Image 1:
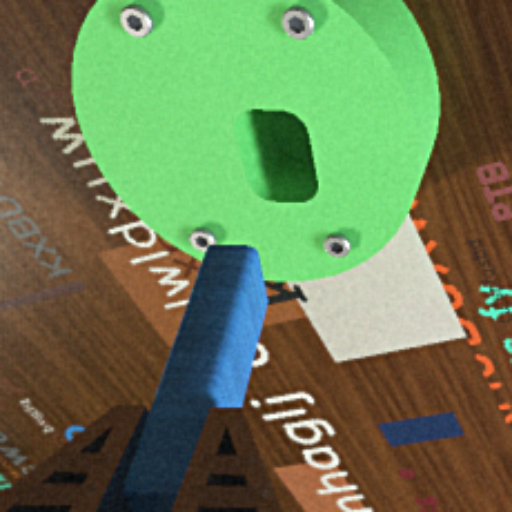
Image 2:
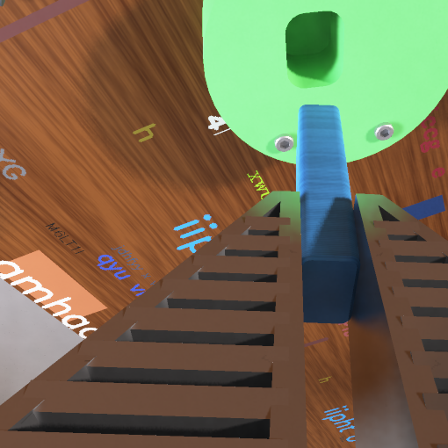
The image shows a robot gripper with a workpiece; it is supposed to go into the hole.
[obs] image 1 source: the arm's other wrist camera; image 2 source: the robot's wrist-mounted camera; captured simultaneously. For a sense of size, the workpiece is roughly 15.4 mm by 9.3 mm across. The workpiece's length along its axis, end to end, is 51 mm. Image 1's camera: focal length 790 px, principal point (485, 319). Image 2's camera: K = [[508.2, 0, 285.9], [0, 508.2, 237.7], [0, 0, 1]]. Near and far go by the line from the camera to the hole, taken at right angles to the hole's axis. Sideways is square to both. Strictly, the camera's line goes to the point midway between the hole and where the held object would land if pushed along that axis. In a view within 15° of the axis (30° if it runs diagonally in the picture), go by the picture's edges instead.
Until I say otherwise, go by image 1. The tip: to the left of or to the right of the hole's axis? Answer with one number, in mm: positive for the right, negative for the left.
+6

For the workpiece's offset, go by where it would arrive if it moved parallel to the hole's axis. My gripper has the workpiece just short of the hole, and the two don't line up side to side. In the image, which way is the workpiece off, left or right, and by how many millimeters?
Right, 6 mm

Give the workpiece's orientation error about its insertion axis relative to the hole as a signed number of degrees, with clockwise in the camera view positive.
5°

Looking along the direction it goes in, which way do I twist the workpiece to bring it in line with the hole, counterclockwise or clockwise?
Twist it 5° counterclockwise.

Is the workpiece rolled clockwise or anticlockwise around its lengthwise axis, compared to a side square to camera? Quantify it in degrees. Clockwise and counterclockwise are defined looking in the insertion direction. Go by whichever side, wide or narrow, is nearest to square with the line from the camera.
Anticlockwise, 21°

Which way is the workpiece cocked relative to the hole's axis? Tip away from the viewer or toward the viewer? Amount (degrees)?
Toward, 1°

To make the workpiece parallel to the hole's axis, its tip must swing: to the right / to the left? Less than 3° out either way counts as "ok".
Right
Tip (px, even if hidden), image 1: (238, 274)
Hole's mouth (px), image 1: (277, 157)
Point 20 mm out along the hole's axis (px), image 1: (246, 203)
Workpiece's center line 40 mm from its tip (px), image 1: (185, 454)
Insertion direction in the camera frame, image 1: [0.12, -0.63, 0.77]
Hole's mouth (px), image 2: (315, 51)
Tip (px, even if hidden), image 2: (317, 134)
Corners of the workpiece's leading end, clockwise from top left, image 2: (301, 105), (337, 106), (331, 161), (298, 159)
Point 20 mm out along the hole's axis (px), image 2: (327, 87)
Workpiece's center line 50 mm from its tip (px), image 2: (326, 289)
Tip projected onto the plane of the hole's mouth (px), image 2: (293, 49)
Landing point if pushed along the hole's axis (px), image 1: (305, 164)
